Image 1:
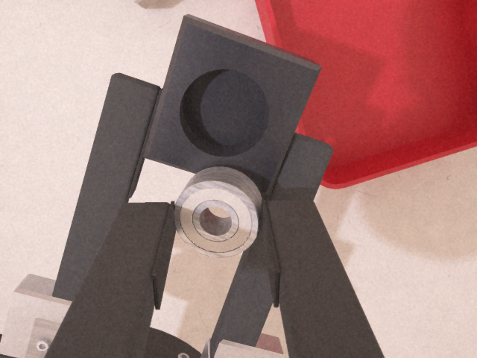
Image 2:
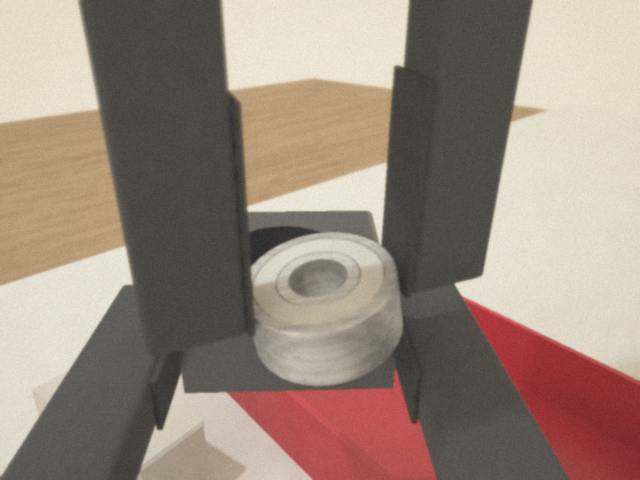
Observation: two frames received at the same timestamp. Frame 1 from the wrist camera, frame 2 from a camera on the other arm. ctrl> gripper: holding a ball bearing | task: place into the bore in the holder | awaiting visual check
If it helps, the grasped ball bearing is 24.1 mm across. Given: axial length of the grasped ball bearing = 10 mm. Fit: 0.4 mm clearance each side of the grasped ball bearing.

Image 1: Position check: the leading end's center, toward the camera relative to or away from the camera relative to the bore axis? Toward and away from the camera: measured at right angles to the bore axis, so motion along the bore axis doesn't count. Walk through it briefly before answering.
Image 1: leading end at [222, 204], bore at [224, 114]
Image 2: leading end at [327, 326], bore at [282, 256]
Let g be the gap along the axis, d the offset away from image 1's camera, and s the offset to the right in image 1
s ≈ -0.6 mm
In image 1 it looks 26.2 mm out along the axis: 0.25 g + 0.97 d + 0.01 s = 26.2
In image 2 it looks -11.7 mm out along the axis: 0.85 g - 0.51 d + 0.15 s = -11.7
Solving: g = 2.2 mm, d = 26.4 mm
Answer: Away
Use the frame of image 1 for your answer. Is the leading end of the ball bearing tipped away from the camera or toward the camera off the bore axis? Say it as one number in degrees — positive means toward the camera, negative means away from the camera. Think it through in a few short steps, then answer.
Leading end at [222, 204]
10 mm back along its center line: [215, 220]
If it were straight, that would be at [222, 220]
The difference has a component of 0.5 px away from the camera
At about 3.21 px/mm, that's 0.5 / 3.21 = 0.2 mm
Its rear end leans asin(0.2 / 10) = 1° that way, so its leading end points toward the camera
Answer: +1
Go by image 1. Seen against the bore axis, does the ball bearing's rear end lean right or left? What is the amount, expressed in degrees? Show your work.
Leading end at [222, 204]
10 mm back along its center line: [215, 220]
If it were straight, that would be at [222, 220]
The difference has a component of 6.6 px left
At about 3.64 px/mm, that's 6.6 / 3.64 = 1.8 mm
Its rear end leans asin(1.8 / 10) = 10° that way, so its leading end points right
Answer: Left, 10°
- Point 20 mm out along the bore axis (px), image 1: [224, 136]
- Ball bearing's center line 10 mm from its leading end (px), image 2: [318, 279]
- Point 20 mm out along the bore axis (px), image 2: [279, 164]
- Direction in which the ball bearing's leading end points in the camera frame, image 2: [0.16, 0.81, 0.56]
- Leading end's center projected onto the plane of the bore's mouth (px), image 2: [327, 337]
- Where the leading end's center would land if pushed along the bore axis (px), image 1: [222, 200]
